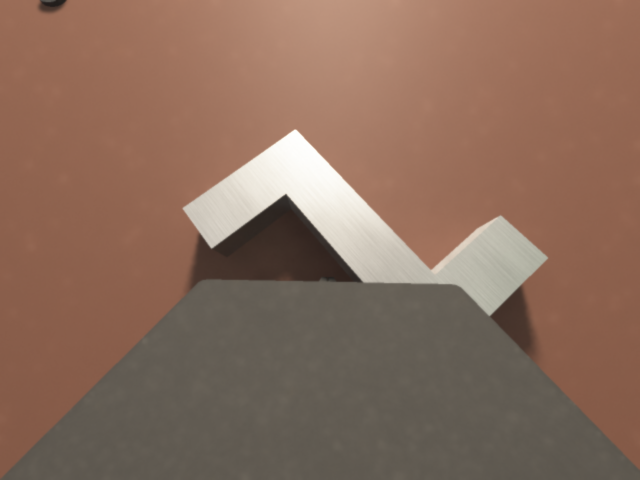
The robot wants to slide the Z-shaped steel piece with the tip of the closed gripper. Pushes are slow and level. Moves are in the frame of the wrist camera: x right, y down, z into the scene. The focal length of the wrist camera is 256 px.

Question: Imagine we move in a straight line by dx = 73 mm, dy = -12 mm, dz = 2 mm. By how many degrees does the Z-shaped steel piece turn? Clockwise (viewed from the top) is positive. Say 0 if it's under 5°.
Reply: -30

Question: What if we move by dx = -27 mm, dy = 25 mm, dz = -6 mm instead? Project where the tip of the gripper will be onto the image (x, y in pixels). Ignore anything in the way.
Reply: (274, 332)
